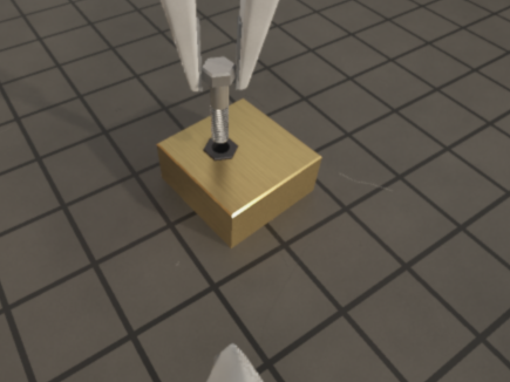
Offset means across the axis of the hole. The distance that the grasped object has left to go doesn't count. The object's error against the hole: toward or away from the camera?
Toward
